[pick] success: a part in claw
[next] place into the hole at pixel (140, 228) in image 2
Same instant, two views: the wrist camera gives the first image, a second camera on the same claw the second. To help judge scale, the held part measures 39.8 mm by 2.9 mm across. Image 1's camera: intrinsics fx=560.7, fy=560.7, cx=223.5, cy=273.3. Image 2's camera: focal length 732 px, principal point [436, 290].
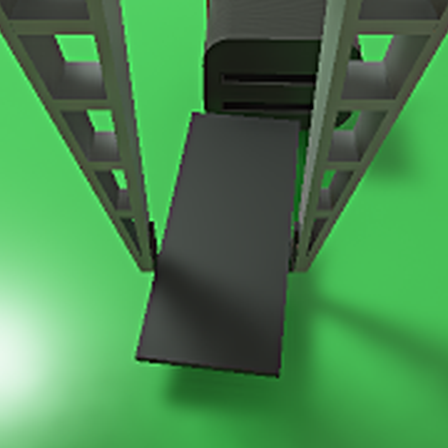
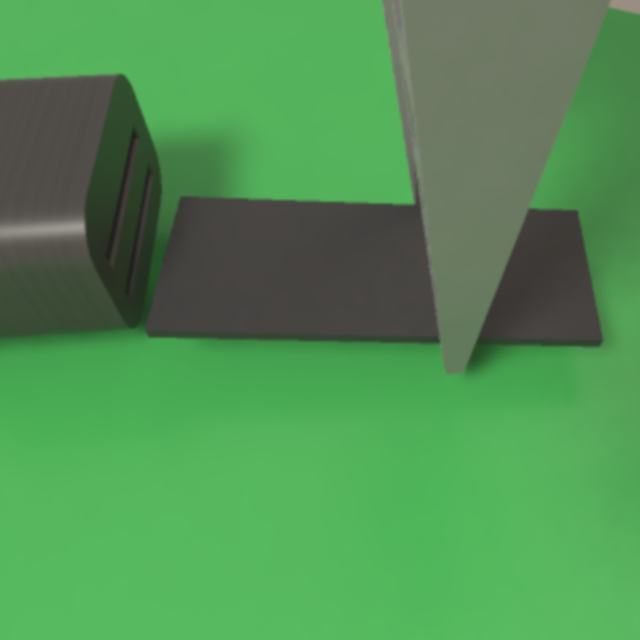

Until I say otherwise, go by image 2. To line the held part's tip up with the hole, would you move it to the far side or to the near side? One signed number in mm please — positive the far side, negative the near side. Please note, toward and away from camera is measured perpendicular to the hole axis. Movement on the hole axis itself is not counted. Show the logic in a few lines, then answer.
Image 2: tip at [164, 262], hole at [140, 228]
Image 1: tip at [245, 119], hole at [275, 107]
Let g be the gap along the axis, d the offset away from image 2's camera, and s the offset downward in image 2
s ≈ 8.2 mm
In image 2 it looks 4.5 mm out along the axis: 0.96 g + 0.29 d - 0.01 s = 4.5
In image 1 it looks -11.0 mm across the axis (right is positive): 0.6 d - 0.8 s = -11.0
Solving: g = 7.0 mm, d = -7.4 mm
So: 7.4
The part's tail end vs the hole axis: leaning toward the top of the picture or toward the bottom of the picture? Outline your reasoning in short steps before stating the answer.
Tip at [164, 262]
50 mm back along its center line: [382, 268]
If it were straight, that would be at [382, 247]
The difference has a component of 21.1 px toward the bottom of the picture
At about 4.25 px/mm, that's 21.1 / 4.25 = 5.0 mm
Its tail end leans asin(5.0 / 50) = 6° that way, so its tip points toward the top of the picture
So: down
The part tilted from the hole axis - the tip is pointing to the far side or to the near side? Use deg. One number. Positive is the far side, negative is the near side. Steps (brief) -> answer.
If it were straight, the part would be seen about 75° from end-on
It's seen about 74° from end-on
Its tail end leans 75 - 74 = 1° to the near side, so its tip points to the far side
So: 1
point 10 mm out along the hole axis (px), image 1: [275, 125]
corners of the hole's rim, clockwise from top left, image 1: [222, 103], [329, 105], [328, 112], [222, 110]
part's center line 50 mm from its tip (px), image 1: [229, 225]
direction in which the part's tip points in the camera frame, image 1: [0.13, -0.83, 0.54]
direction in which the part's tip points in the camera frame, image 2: [-1.00, -0.03, -0.07]
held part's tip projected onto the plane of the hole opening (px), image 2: [133, 264]
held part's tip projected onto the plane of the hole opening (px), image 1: [246, 107]
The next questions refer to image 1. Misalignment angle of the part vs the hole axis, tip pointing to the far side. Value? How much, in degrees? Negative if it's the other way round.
-3
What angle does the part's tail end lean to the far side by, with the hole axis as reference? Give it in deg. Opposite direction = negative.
3
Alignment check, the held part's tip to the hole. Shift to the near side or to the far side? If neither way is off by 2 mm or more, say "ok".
ok
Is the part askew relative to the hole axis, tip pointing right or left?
right
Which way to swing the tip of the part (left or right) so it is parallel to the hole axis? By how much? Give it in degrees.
left, 5 degrees
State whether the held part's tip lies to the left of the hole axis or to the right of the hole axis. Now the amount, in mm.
left, 11.1 mm
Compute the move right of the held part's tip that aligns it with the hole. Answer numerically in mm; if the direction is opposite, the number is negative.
11.1
